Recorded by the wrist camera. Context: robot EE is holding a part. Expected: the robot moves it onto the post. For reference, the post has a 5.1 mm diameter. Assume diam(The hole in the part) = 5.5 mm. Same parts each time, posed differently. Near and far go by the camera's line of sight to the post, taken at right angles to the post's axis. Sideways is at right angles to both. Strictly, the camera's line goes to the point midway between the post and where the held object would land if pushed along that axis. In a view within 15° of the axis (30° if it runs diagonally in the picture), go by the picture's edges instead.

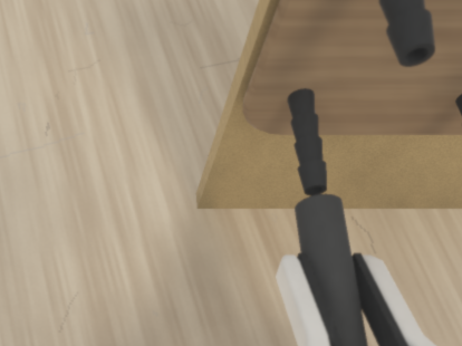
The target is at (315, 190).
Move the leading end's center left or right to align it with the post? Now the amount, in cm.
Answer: 0.00 cm
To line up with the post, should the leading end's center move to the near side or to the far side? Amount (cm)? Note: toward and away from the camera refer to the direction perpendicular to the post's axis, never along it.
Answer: 0.00 cm
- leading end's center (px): (317, 204)
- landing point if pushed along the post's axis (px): (315, 190)

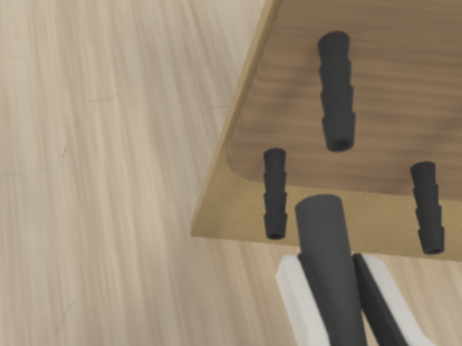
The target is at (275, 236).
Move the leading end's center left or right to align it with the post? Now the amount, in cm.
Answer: left, 0.80 cm
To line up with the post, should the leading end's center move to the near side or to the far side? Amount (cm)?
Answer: far side, 1.72 cm
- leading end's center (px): (317, 204)
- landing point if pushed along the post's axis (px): (317, 193)
